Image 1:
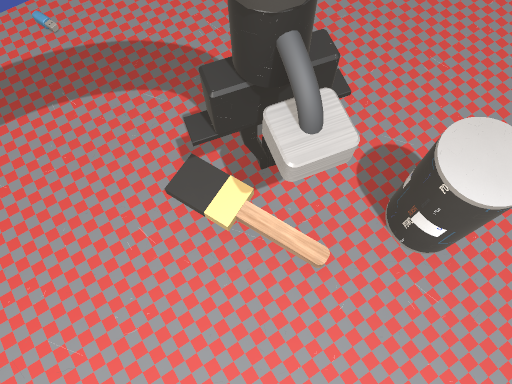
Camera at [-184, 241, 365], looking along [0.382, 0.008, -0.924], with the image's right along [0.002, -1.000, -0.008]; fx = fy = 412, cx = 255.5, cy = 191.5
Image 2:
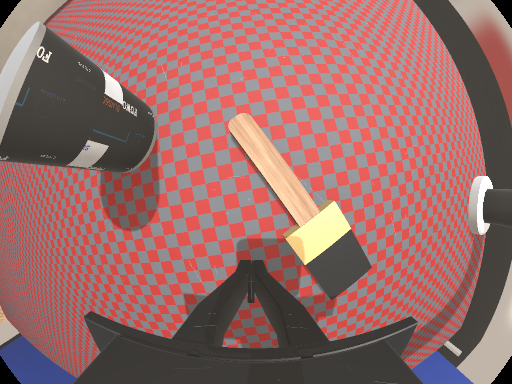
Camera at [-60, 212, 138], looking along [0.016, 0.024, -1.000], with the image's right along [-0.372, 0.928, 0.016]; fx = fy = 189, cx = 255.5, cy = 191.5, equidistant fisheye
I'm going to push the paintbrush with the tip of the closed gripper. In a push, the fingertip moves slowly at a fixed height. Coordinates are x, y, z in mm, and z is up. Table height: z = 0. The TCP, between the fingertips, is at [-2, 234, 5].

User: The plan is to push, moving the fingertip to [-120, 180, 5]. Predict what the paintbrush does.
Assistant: It slides, and turns clockwise by about 10° (seen from above).

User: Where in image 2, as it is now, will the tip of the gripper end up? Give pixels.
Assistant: [244, 98]

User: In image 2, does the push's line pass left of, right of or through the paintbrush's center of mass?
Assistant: Left of it

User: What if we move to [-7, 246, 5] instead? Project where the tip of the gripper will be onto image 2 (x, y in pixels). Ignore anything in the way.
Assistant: [268, 268]

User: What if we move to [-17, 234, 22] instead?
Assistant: [259, 260]
